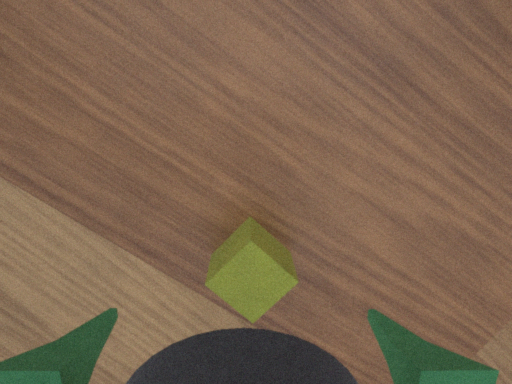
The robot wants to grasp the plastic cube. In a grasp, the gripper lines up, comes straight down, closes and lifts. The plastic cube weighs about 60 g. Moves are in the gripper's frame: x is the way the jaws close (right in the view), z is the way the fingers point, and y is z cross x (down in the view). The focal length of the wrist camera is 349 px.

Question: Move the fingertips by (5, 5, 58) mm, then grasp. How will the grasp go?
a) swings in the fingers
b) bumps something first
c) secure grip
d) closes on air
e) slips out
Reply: d
